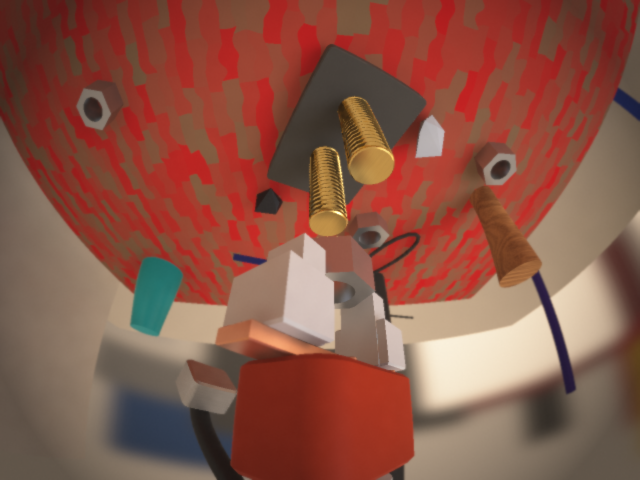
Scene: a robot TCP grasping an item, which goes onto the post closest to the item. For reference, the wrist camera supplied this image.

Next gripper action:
It's lined up and straight, so slide it straight on.
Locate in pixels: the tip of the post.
x=328, y=224
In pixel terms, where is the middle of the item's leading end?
x=329, y=259
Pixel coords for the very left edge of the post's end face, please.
x=310, y=225
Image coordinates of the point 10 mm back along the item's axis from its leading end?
x=330, y=275
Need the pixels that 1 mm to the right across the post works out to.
1.7
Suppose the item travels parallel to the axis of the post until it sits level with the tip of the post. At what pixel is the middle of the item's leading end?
x=328, y=224
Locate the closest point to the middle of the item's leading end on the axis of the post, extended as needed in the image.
x=329, y=259
